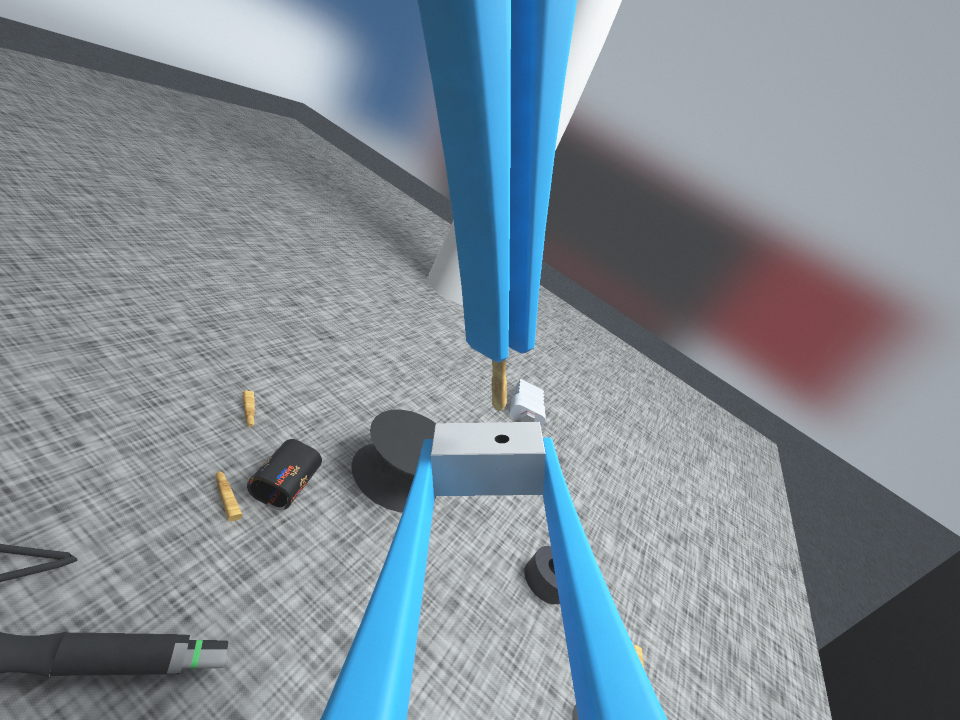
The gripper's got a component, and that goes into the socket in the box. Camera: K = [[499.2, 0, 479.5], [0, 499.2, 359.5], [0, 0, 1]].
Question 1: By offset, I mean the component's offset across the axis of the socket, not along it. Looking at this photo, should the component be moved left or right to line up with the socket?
It should be moved right.
